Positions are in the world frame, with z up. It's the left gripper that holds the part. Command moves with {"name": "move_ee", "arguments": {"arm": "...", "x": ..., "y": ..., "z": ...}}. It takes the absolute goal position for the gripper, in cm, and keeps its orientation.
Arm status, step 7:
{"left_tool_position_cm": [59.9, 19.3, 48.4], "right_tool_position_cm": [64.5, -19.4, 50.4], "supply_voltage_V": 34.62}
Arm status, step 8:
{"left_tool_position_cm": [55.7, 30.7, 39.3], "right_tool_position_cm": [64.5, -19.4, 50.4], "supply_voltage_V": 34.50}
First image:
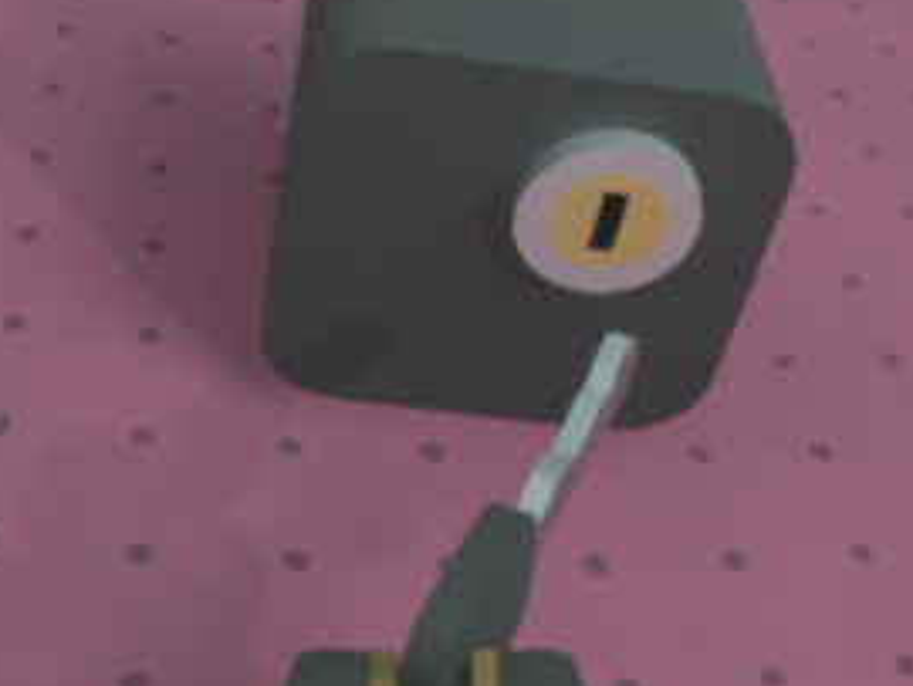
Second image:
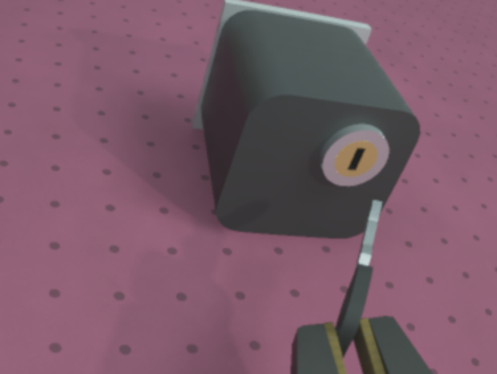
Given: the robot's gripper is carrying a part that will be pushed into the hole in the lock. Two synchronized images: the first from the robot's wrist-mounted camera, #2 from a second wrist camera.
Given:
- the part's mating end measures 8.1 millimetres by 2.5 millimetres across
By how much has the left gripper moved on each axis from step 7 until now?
[-4.2, 11.4, -9.1]

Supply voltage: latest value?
34.50 V

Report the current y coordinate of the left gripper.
30.7 cm
